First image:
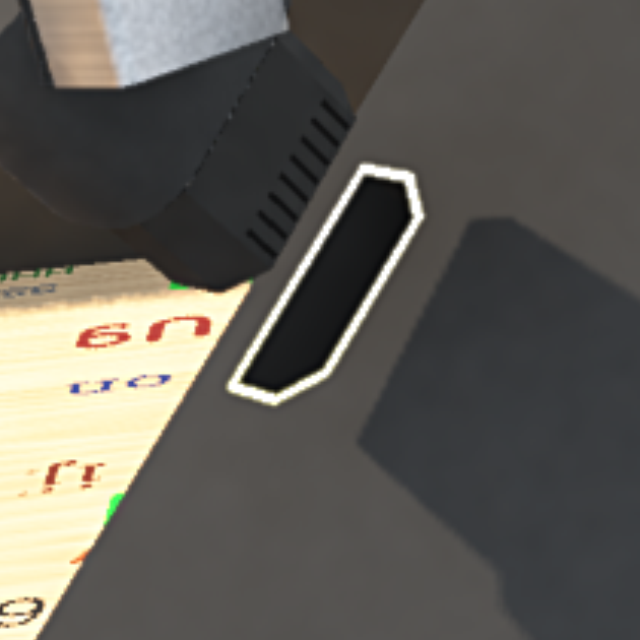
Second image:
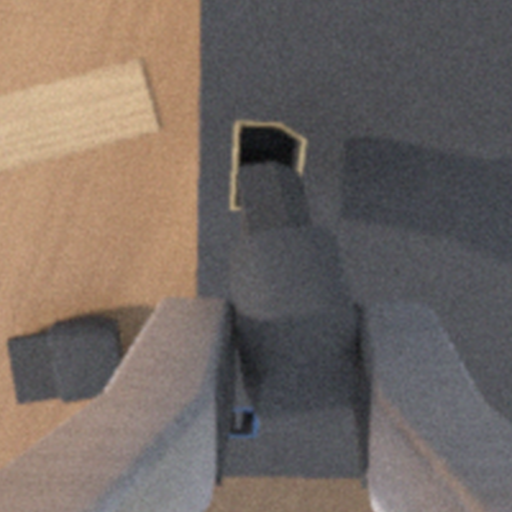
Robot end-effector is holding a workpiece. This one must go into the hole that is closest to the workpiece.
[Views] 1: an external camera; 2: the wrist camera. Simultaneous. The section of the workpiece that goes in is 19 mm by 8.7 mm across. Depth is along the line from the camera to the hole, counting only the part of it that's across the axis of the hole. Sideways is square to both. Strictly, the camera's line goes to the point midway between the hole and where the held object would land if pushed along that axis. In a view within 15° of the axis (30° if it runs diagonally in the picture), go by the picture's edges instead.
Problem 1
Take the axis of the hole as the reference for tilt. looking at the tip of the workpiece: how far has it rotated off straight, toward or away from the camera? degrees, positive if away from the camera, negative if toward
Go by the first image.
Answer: +8°
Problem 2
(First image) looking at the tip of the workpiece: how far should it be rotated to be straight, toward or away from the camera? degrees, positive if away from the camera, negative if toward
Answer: -8°
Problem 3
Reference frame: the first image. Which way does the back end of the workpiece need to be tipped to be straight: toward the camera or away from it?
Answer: The back end needs to be tipped away from the camera.
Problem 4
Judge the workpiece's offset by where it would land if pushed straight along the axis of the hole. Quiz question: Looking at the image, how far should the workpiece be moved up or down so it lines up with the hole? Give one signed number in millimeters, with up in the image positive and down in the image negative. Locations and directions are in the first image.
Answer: -3 mm
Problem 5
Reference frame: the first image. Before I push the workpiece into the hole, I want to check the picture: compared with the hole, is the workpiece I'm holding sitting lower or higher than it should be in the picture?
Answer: higher
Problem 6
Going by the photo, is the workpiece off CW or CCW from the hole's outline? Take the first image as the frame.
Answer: It's off 4° CCW.
